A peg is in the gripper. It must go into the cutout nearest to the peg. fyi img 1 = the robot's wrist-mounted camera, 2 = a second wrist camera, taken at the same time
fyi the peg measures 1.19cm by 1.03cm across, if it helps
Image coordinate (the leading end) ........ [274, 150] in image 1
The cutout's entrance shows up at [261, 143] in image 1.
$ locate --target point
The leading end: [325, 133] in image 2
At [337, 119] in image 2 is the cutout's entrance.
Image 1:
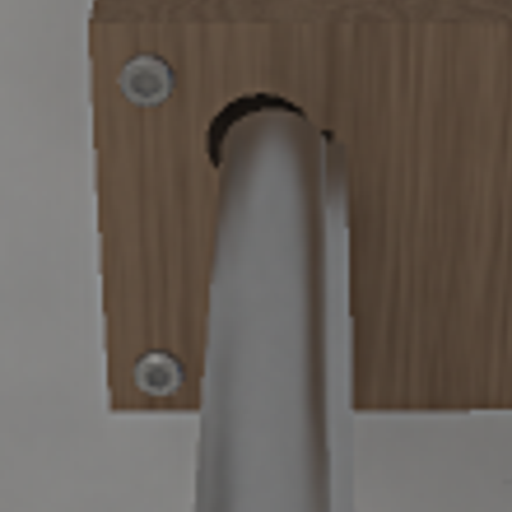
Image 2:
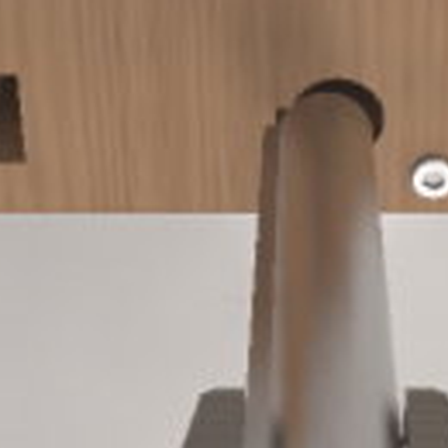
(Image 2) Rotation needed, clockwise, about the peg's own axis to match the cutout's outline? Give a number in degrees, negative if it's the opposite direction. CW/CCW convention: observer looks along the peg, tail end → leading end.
0.0

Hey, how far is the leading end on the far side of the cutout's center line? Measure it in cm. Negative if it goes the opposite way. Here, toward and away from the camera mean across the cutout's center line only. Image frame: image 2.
0.0

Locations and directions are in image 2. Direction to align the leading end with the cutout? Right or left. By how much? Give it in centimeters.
right, 0.1 cm

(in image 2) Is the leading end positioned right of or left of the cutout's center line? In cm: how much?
left, 0.1 cm

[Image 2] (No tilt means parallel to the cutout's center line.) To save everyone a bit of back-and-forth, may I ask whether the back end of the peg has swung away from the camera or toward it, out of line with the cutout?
Toward

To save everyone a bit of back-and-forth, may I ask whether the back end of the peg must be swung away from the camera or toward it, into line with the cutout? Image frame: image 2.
Away
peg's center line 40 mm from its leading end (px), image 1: [264, 447]
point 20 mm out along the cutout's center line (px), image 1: [258, 246]
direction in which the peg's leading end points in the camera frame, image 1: [0.02, -0.53, 0.85]
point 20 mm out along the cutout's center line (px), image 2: [338, 227]
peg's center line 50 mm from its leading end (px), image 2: [333, 398]
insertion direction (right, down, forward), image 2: [0.00, -0.40, 0.91]
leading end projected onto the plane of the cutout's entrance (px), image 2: [325, 122]
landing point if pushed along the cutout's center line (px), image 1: [274, 139]
